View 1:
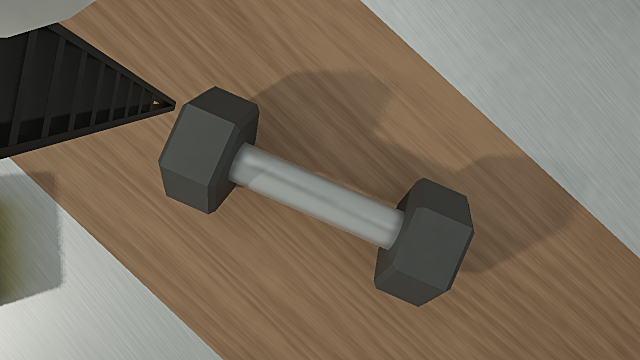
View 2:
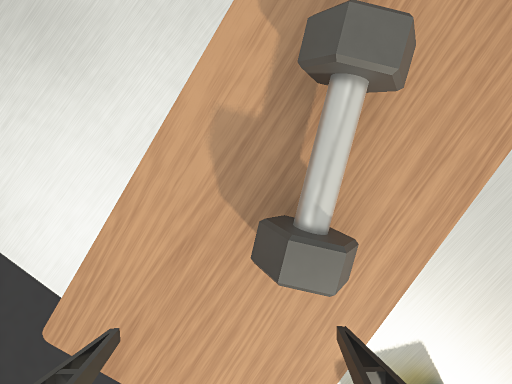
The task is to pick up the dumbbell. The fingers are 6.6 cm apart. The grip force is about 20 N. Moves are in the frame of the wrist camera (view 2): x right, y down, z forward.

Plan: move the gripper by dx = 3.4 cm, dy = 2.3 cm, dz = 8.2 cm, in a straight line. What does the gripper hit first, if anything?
Nothing

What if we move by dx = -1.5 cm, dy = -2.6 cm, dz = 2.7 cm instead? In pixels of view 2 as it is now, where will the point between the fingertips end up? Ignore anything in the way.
[197, 235]

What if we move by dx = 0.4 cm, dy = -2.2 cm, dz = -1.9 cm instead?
[238, 278]
